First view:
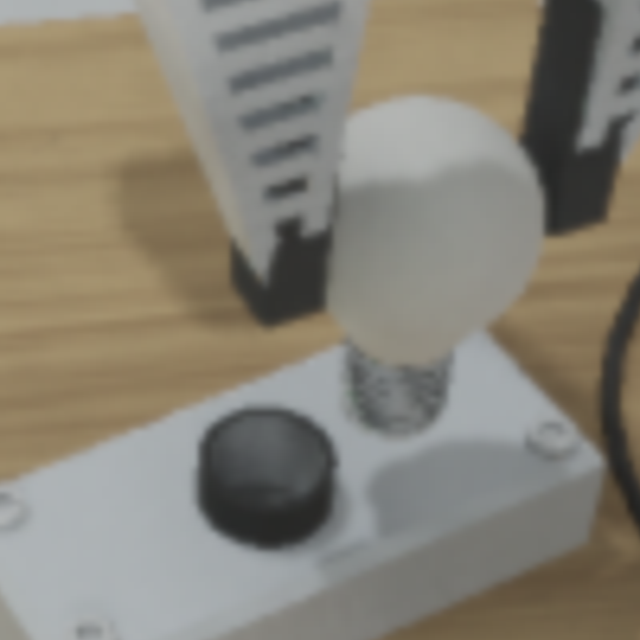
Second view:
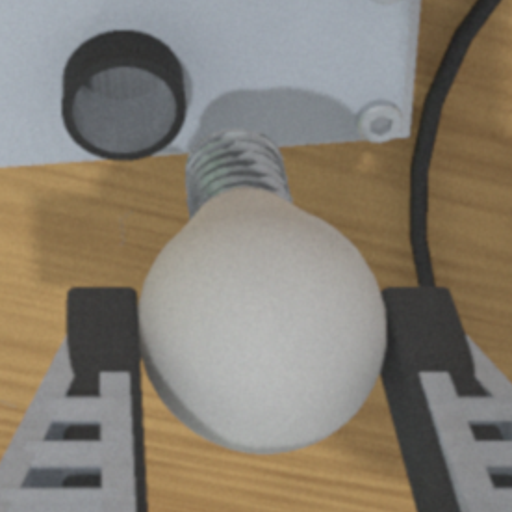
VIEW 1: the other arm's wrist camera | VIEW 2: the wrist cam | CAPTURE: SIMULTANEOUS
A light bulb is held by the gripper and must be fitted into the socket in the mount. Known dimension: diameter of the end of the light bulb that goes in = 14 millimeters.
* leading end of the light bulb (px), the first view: (391, 400)
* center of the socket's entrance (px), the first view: (267, 457)
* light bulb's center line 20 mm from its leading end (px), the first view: (407, 289)
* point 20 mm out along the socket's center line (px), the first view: (276, 351)
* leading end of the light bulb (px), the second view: (233, 166)
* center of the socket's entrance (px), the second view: (124, 111)
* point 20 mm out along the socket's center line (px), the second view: (127, 198)
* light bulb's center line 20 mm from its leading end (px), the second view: (249, 262)
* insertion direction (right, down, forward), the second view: [0.00, -0.59, 0.81]
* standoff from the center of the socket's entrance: 8.1 mm
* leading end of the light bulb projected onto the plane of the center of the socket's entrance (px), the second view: (227, 132)
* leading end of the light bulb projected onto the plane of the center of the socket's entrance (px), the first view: (385, 442)
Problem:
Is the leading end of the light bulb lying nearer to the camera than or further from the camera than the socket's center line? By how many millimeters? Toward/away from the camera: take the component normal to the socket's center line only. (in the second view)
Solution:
5.7 mm further
